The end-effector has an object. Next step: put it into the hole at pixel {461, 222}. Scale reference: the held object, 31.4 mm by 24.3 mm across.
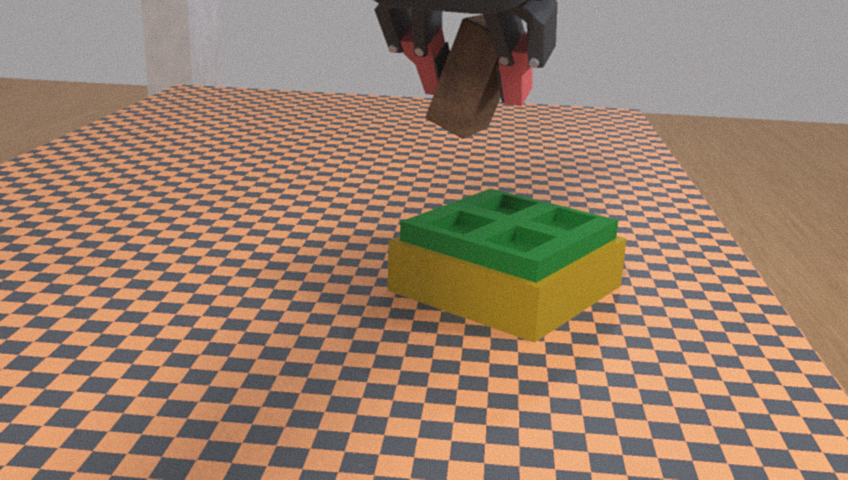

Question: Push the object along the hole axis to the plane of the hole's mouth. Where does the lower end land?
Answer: (451, 232)
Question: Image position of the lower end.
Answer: (456, 124)
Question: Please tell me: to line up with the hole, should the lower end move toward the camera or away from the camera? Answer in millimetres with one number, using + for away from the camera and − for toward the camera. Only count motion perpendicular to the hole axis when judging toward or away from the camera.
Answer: 19
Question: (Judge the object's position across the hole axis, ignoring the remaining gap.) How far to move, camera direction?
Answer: 19 mm away from the camera.
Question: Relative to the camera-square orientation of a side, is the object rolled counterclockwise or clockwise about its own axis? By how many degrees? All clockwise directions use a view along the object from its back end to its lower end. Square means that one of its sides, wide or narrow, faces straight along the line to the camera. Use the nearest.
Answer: clockwise, 19.1 degrees
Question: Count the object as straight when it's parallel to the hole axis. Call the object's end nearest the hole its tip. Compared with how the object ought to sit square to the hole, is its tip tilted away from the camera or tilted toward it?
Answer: Away from the camera
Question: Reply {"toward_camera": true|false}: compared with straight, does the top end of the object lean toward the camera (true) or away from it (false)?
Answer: {"toward_camera": true}
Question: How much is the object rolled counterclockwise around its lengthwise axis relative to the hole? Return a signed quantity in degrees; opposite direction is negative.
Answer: 10.9
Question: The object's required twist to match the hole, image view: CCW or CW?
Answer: CW
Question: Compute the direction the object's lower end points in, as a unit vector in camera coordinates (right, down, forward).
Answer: [-0.34, 0.82, 0.47]
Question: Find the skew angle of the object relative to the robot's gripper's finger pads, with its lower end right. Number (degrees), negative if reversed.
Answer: -20.1
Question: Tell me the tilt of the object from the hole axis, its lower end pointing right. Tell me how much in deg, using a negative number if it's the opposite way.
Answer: -18.0
